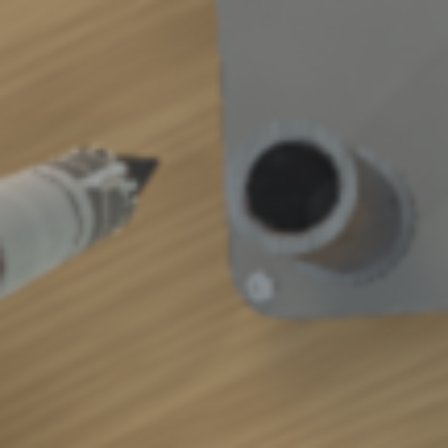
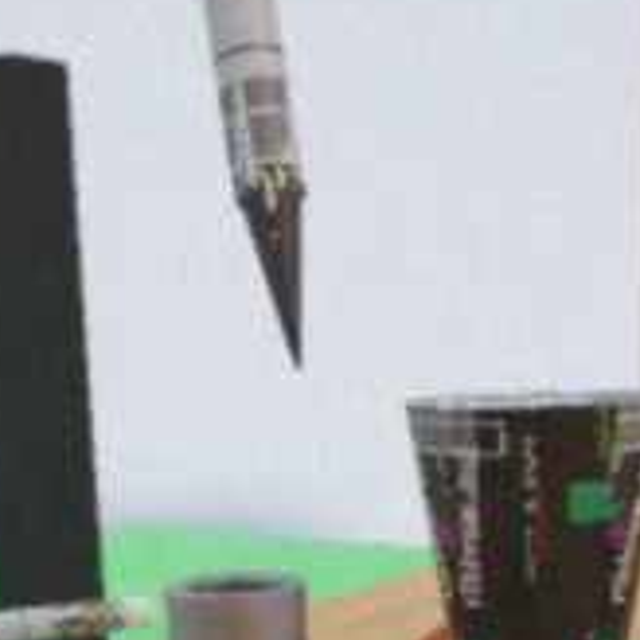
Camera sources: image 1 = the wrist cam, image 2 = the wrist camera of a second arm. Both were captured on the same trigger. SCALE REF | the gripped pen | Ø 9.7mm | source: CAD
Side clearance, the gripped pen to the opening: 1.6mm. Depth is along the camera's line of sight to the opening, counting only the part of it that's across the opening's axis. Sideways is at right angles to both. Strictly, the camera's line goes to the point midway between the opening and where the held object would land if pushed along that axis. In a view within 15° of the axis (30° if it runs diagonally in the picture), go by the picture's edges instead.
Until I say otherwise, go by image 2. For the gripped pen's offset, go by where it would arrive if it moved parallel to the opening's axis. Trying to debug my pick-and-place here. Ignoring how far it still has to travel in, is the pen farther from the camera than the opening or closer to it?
Farther

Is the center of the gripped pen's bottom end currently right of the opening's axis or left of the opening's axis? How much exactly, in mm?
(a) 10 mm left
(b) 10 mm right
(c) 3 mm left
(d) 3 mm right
b

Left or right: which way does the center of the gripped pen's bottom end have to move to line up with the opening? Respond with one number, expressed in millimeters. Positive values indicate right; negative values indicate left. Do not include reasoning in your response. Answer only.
-10

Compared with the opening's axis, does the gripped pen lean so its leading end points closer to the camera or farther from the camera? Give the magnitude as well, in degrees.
closer, 13.9°

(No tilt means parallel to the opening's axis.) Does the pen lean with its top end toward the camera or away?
away

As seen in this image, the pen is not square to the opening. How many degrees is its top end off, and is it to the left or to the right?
6.6 degrees, to the left

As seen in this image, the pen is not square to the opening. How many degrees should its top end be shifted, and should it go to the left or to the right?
6.6 degrees, to the right
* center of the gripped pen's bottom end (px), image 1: (155, 162)
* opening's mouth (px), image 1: (290, 186)
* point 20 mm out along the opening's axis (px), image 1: (256, 168)
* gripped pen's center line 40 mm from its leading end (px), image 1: (34, 220)
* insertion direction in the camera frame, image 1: [0.20, 0.02, 0.98]
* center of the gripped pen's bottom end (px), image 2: (298, 369)
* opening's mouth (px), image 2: (234, 584)
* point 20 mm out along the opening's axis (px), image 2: (226, 430)
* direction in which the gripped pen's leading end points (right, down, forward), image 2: [0.16, 0.99, -0.03]
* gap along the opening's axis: 27 mm
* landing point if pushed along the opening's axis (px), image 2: (306, 574)
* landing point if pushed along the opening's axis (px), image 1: (213, 187)

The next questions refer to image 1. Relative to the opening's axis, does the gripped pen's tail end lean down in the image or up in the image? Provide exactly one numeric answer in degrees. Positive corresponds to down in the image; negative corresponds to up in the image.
13.9

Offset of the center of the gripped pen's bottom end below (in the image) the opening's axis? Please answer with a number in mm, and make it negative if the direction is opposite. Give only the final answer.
5
